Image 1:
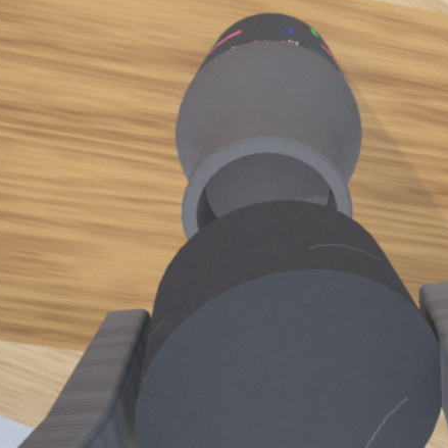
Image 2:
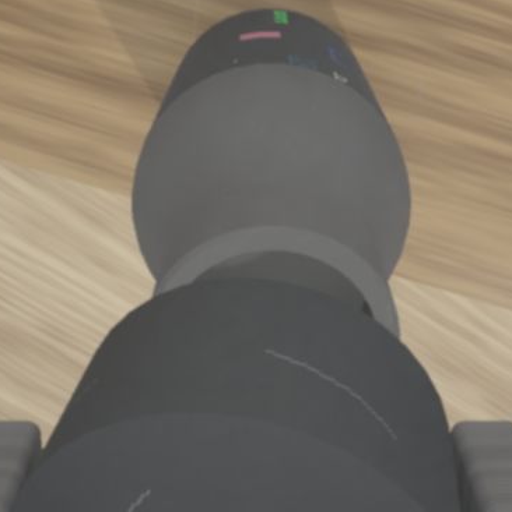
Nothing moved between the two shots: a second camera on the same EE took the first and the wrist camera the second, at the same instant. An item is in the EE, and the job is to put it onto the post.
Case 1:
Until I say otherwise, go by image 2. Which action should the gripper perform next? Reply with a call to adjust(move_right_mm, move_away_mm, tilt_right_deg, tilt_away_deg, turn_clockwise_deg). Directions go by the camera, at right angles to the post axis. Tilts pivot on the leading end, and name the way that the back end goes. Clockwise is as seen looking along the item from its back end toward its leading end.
adjust(1.8, 5.0, 7, -2, 0)
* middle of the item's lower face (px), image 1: [277, 311]
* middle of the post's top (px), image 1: [267, 217]
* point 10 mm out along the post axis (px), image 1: [266, 242]
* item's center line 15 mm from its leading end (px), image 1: [289, 372]
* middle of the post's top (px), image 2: [272, 344]
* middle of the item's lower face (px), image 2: [259, 435]
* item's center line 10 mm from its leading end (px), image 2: [247, 501]
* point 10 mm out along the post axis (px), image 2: [272, 384]
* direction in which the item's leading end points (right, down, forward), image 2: [0.16, -0.33, 0.93]
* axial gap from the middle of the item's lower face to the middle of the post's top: 26.0 mm
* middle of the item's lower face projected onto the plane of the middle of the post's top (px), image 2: [261, 317]
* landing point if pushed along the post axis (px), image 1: [276, 234]
